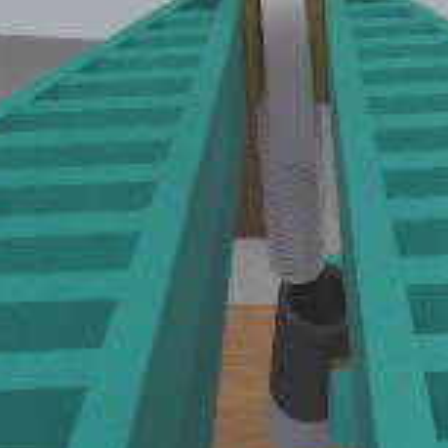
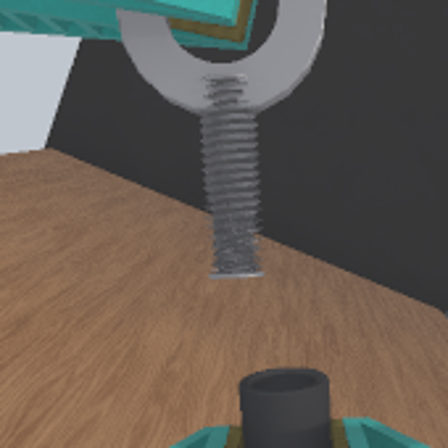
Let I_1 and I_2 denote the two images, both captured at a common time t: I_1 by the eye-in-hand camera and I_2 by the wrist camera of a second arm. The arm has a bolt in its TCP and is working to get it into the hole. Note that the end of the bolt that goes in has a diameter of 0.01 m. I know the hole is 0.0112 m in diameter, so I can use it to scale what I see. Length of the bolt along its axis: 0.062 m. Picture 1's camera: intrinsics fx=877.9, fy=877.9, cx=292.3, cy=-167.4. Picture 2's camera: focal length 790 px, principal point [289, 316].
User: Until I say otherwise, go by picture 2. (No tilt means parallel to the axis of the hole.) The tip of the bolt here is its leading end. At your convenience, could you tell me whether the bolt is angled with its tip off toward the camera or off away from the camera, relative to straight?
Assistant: Toward

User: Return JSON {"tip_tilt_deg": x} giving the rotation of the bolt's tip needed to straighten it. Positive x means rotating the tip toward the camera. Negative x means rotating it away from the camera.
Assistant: {"tip_tilt_deg": -7}

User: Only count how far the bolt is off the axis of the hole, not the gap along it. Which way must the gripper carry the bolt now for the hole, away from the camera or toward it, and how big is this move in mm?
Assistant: Toward the camera, 6 mm.

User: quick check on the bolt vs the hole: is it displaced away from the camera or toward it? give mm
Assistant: away from the camera, 6 mm

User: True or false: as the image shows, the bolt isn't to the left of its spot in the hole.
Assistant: False

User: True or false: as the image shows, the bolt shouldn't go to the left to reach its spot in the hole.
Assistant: True
